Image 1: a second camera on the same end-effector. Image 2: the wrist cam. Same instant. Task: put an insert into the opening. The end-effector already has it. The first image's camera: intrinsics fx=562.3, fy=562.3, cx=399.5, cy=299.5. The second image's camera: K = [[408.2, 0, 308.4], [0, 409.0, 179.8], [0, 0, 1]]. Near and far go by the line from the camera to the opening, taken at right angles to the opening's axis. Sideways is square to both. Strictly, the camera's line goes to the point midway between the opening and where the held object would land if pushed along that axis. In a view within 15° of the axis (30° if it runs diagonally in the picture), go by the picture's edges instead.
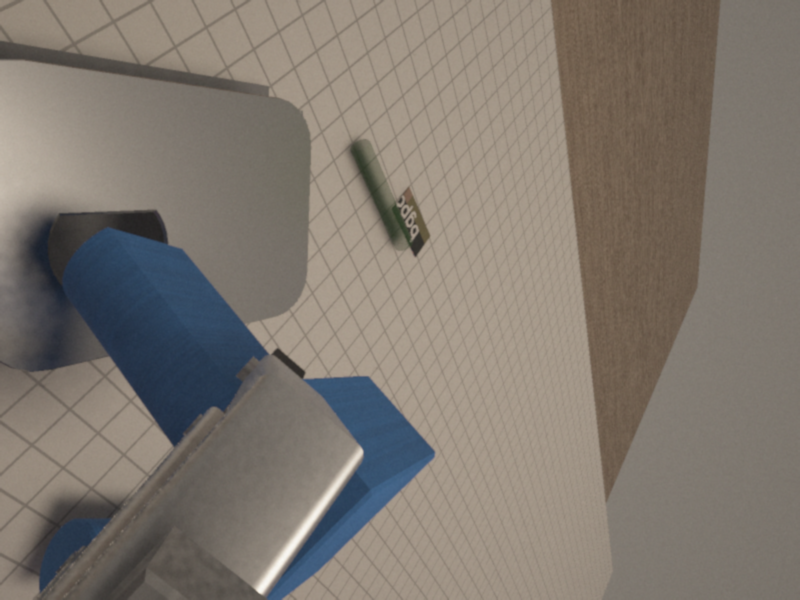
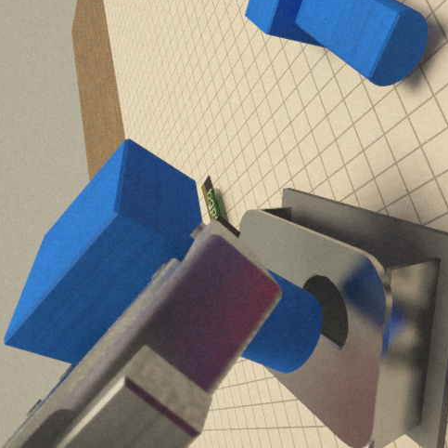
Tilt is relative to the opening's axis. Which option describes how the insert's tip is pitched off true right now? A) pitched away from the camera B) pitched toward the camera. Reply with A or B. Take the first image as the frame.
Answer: B
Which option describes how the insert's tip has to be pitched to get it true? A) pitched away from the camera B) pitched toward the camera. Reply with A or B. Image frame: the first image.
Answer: A
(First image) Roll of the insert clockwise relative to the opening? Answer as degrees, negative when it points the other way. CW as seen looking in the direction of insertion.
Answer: 24
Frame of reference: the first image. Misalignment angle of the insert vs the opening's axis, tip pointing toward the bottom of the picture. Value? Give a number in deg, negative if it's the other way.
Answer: -28
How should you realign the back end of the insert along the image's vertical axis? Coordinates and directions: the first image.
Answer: Tilt it up
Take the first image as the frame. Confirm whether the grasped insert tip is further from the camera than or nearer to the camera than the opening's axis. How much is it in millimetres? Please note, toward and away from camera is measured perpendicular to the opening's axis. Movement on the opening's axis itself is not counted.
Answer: 6.8 mm nearer
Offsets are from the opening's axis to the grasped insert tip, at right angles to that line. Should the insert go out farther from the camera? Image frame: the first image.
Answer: Yes
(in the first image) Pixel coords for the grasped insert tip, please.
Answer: [124, 261]
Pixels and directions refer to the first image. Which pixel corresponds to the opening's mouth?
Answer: [113, 247]
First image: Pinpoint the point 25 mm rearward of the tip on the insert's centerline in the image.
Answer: [169, 320]
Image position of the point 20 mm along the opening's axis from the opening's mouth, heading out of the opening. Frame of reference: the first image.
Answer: [144, 257]
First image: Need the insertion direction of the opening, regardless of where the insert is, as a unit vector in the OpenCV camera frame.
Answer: [-0.79, -0.21, 0.58]
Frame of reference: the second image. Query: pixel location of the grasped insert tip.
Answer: [293, 331]
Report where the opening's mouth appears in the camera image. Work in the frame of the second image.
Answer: [321, 313]
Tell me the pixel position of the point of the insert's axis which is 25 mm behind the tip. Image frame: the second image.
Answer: [252, 311]
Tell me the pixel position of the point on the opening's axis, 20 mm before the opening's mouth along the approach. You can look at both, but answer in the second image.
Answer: [288, 323]
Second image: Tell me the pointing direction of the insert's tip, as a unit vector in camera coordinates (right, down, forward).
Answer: [0.66, 0.52, 0.54]
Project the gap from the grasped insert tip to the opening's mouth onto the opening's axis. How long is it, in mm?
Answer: 22.5 mm
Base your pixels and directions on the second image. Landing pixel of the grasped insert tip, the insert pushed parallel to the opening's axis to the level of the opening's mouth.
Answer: [330, 319]
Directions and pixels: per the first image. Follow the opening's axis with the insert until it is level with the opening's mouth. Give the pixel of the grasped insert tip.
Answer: [89, 249]
